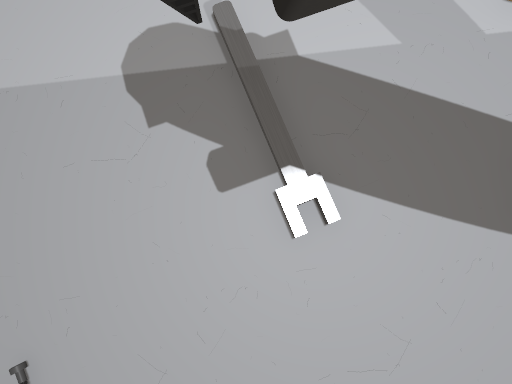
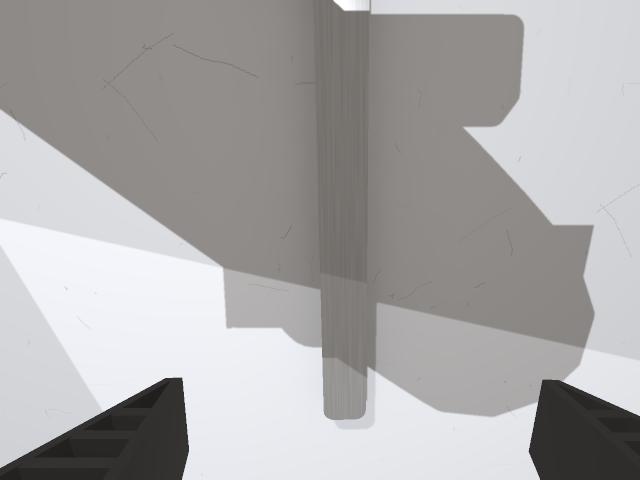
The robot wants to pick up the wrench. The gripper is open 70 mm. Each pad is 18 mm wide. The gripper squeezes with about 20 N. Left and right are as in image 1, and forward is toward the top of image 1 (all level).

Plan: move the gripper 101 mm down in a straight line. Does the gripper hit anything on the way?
No
